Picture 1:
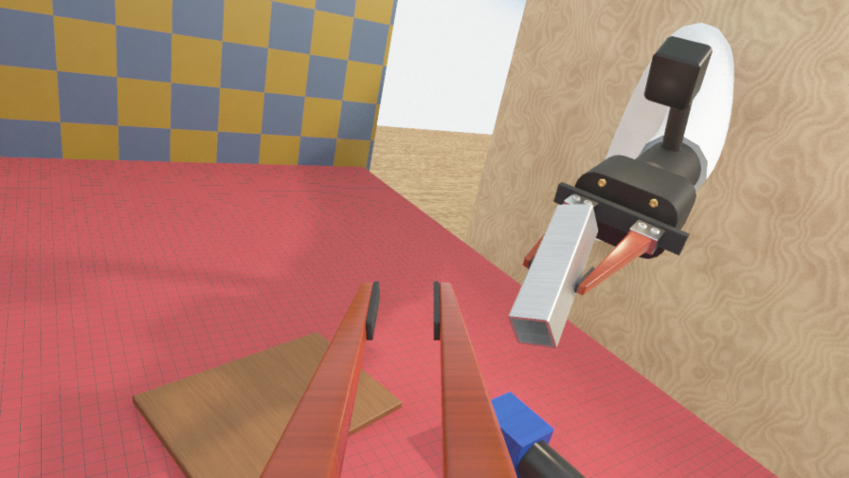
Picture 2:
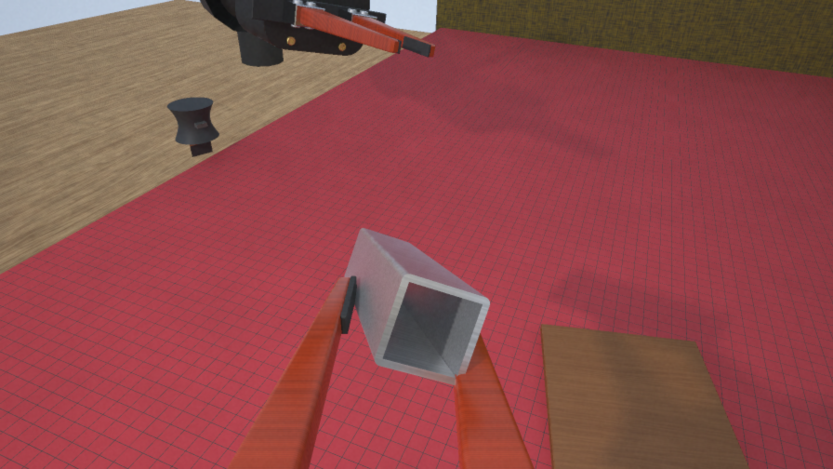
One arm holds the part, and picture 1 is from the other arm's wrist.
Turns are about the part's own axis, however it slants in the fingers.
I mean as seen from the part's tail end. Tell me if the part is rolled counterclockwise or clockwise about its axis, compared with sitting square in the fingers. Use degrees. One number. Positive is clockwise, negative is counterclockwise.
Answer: +19.6
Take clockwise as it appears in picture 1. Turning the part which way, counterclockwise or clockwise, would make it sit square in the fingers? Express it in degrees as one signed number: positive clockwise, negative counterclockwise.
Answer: +19.6
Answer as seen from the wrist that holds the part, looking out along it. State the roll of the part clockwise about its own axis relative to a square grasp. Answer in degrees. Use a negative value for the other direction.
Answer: +19.6
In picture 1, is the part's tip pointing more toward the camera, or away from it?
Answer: toward
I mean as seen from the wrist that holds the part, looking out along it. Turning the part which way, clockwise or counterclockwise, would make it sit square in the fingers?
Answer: counterclockwise
